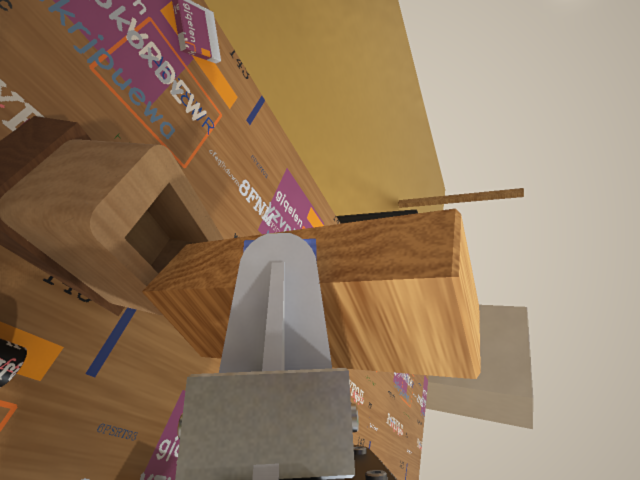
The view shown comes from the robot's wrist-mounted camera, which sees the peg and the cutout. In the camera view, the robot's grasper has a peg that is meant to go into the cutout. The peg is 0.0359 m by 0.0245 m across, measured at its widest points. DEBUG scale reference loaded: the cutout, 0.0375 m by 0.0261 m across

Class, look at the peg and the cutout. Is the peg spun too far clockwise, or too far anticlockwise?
clockwise
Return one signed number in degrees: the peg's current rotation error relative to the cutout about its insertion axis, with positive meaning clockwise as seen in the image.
12
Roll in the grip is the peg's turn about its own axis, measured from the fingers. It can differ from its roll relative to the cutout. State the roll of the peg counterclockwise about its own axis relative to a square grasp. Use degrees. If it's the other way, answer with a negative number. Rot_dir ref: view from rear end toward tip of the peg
-28
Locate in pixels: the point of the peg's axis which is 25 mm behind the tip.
(241, 299)
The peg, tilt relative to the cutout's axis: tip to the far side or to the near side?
far side
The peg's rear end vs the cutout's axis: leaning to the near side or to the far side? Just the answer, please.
near side
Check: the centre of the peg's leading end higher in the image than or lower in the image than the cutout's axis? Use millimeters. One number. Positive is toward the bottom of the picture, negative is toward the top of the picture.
20.4
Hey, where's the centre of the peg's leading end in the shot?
(191, 300)
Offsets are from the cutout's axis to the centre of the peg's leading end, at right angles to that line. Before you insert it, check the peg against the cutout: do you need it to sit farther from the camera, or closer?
Closer
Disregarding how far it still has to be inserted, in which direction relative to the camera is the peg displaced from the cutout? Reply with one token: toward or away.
away
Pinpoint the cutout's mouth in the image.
(175, 242)
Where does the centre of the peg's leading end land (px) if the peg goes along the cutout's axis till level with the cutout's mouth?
(174, 297)
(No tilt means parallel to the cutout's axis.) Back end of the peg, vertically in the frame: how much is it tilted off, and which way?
10°, up
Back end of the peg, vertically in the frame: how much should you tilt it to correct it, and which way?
10°, down
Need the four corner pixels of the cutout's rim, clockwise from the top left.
(169, 182), (211, 245), (180, 296), (124, 238)
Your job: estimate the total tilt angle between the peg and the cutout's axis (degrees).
17
